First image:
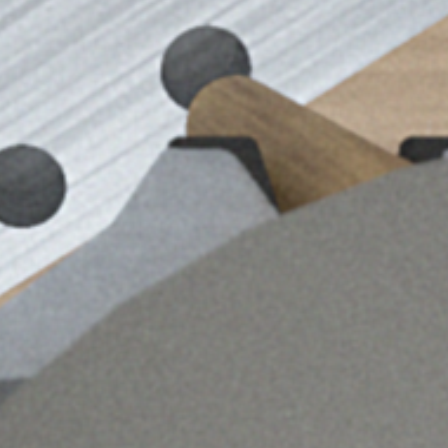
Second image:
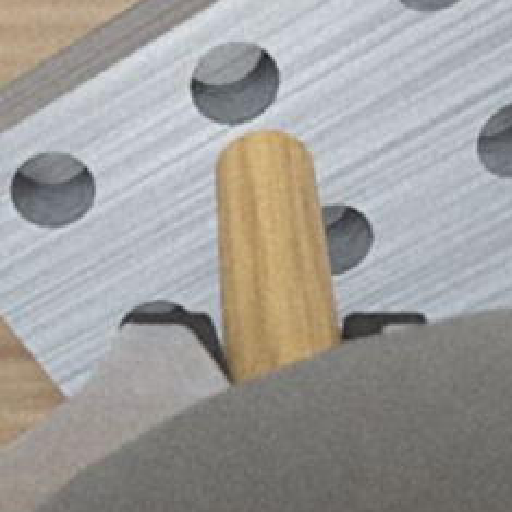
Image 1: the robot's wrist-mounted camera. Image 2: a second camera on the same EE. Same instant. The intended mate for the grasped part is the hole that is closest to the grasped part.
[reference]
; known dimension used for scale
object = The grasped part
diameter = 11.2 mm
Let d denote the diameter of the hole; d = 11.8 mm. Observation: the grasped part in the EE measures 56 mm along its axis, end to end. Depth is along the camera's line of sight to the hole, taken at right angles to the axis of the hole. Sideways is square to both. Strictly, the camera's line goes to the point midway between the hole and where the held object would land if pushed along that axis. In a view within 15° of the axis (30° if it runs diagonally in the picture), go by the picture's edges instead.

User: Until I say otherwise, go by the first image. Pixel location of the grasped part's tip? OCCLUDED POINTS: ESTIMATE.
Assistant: [232, 124]

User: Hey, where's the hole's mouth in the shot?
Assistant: [205, 70]

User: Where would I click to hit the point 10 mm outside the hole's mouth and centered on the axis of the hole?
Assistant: [216, 92]

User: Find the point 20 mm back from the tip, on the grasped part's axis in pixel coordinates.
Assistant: [281, 159]

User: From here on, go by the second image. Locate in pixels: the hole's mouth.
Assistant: [234, 84]

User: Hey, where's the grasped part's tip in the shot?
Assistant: [263, 165]

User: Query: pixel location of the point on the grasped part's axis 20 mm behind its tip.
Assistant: [274, 275]

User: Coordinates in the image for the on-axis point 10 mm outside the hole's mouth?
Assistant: [246, 116]

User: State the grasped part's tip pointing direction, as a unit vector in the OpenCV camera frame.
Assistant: [0.08, -0.63, 0.77]

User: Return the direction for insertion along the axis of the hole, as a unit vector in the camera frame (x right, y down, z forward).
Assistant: [-0.01, -0.52, 0.85]

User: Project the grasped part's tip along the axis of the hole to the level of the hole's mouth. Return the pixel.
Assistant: [234, 85]

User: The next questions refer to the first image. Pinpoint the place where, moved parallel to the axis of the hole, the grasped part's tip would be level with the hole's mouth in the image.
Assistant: [206, 69]

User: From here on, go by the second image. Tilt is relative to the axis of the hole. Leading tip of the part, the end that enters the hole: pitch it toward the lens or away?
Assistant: Away

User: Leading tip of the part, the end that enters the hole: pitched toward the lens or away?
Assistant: Toward the lens

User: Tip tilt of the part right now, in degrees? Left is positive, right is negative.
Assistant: -8°

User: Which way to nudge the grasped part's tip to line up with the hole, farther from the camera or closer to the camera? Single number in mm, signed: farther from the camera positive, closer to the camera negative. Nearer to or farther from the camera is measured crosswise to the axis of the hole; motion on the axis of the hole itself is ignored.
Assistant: -0.1
